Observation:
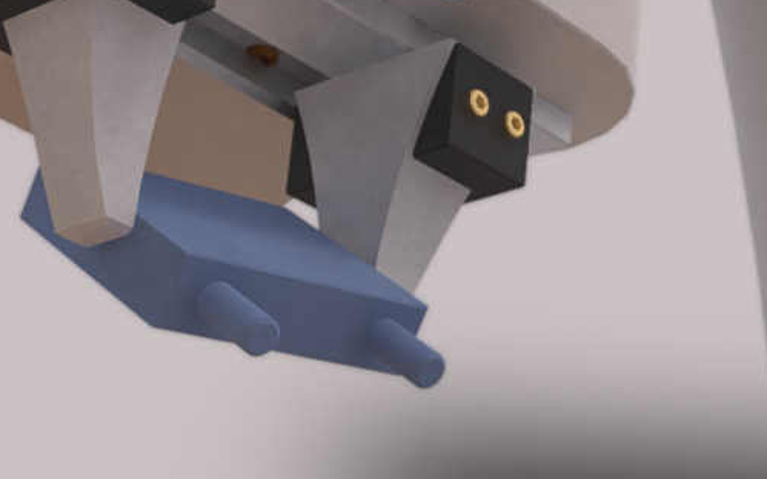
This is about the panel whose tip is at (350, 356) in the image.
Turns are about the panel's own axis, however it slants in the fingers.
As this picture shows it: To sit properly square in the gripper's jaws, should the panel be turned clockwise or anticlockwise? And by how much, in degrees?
clockwise, 10 degrees
